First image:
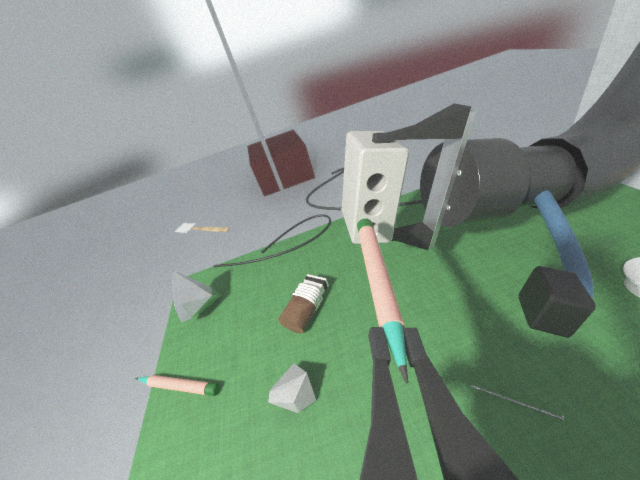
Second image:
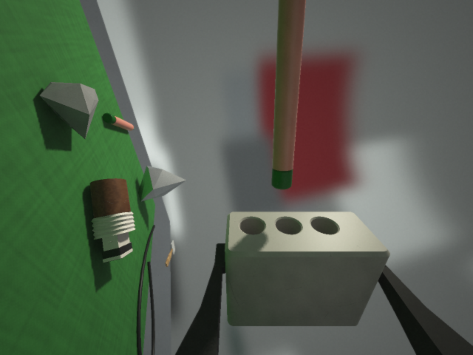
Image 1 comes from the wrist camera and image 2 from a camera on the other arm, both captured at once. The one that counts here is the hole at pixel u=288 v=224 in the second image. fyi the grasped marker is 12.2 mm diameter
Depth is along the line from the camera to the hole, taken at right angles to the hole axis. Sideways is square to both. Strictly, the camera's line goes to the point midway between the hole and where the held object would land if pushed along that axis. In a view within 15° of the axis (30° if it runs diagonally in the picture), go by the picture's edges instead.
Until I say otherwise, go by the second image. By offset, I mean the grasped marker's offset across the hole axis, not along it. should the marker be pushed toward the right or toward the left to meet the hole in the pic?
toward the right

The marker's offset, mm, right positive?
-7 mm

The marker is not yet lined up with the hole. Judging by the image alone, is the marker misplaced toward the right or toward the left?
Toward the left

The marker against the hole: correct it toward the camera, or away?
toward the camera

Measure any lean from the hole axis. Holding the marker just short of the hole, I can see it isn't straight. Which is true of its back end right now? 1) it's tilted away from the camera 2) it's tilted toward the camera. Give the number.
1

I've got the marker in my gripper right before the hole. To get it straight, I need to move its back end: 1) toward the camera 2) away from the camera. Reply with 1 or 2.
1

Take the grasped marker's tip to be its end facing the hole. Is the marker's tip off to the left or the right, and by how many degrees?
The right, 3°
